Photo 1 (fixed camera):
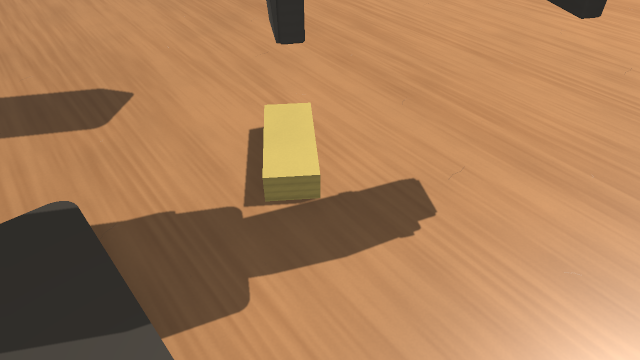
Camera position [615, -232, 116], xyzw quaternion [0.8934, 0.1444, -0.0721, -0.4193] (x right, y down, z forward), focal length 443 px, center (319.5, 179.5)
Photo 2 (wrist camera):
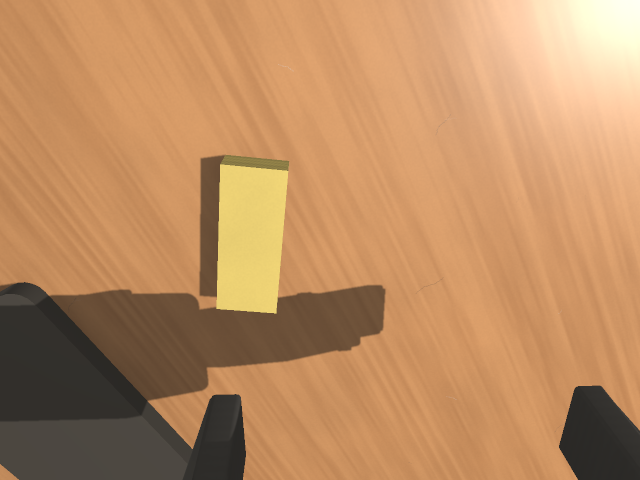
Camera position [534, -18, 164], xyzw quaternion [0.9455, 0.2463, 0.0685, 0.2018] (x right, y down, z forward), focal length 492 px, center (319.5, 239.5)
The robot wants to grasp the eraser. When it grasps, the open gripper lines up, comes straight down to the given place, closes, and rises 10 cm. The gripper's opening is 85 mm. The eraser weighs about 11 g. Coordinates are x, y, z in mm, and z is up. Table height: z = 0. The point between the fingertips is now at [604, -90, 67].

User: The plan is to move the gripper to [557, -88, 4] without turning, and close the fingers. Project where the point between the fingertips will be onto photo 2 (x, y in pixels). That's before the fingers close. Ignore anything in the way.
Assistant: [264, 236]

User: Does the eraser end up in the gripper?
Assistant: Yes

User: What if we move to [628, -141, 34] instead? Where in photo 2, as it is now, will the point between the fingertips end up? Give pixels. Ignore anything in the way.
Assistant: [367, 471]

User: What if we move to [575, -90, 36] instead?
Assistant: [309, 313]
